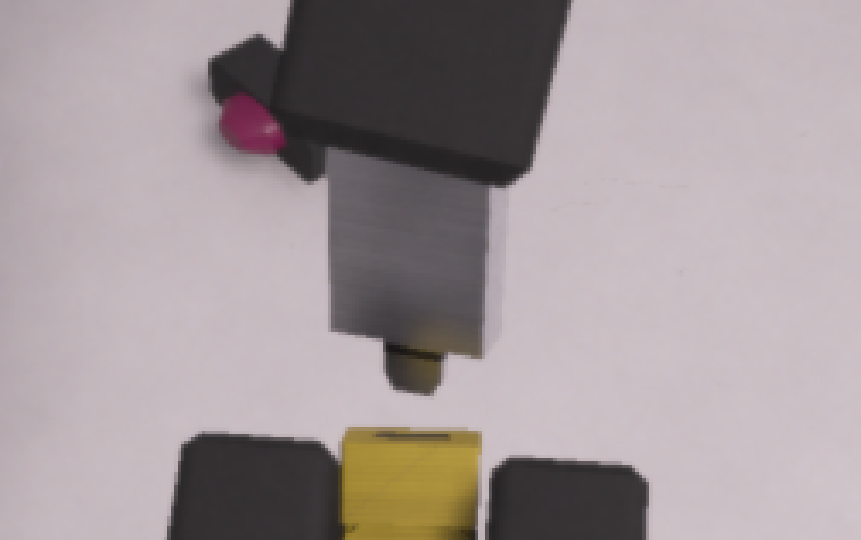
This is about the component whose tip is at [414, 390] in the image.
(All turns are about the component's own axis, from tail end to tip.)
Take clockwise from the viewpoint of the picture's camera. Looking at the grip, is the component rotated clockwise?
yes
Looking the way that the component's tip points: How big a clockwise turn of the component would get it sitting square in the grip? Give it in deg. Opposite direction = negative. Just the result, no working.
-18
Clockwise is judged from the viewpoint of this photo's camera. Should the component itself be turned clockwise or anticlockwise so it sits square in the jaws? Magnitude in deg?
anticlockwise, 18 deg
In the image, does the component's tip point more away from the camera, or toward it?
away
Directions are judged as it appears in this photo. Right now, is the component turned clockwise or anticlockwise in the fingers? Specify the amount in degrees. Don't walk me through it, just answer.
clockwise, 18 deg
